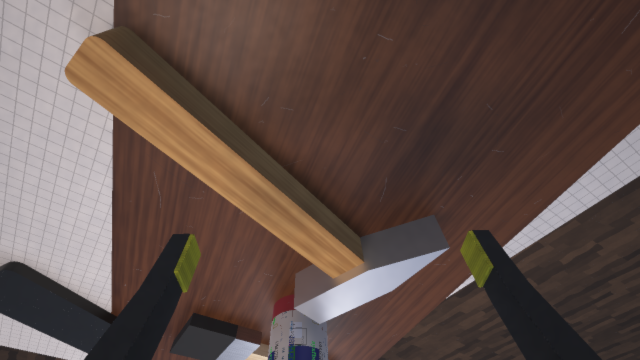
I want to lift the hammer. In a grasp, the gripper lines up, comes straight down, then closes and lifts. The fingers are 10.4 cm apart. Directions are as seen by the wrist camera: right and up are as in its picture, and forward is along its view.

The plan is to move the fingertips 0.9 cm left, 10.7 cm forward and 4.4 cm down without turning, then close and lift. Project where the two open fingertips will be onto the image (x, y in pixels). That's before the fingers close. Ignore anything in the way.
[244, 272] and [383, 270]

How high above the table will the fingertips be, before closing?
1.6 cm

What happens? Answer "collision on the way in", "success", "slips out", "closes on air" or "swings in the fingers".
collision on the way in

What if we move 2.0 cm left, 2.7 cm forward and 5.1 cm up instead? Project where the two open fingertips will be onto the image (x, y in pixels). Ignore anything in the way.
[179, 124] and [396, 123]

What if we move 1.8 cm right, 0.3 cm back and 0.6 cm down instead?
[243, 263] and [514, 259]

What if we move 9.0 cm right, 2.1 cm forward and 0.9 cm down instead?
[413, 254] and [636, 251]

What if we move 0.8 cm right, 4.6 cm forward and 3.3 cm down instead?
[246, 286] and [437, 283]

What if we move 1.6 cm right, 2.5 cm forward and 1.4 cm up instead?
[252, 203] and [471, 200]

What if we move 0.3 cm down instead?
[198, 252] and [463, 248]

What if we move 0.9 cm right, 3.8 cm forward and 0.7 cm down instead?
[246, 242] and [446, 239]
